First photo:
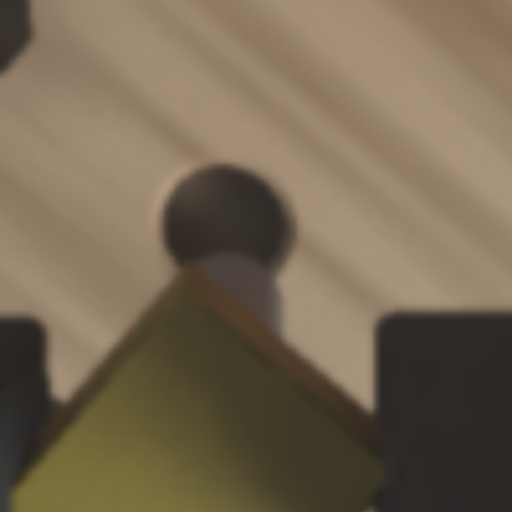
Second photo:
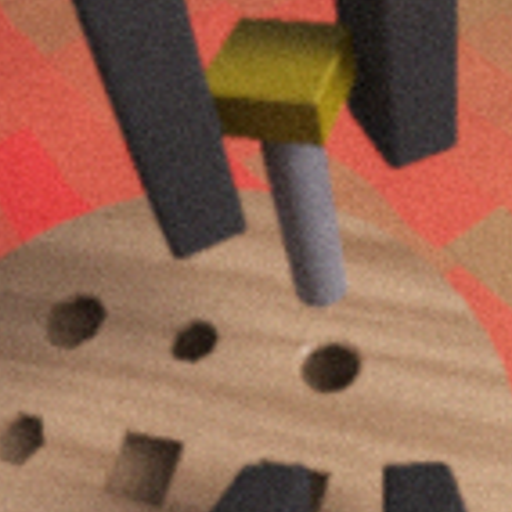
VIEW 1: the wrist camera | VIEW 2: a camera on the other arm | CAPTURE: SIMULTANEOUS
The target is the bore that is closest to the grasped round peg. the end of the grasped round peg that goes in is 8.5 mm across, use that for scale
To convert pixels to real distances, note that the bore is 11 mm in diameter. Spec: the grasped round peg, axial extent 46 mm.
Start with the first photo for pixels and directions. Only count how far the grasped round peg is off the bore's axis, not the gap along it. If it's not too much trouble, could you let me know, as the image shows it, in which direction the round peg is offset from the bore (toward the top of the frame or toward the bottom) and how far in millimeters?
Toward the bottom of the frame, 2 mm
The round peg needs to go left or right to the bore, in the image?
Left
